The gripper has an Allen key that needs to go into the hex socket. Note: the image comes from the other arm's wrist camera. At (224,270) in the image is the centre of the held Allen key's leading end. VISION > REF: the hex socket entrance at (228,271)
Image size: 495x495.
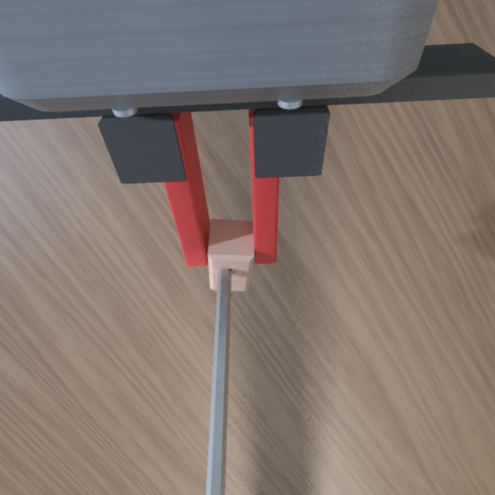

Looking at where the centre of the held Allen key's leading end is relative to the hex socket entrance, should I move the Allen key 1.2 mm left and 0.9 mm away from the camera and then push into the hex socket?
Not yet. That move goes the wrong way. Move the Allen key 1.2 mm right and 0.9 mm away from the camera. Then guide it straight in.
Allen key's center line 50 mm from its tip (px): (218,433)
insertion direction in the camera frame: [0.01, -0.85, 0.52]
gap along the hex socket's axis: 0.2 mm
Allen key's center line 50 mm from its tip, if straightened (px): (217,433)
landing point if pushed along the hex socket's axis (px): (224,270)
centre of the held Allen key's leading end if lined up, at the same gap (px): (228,272)
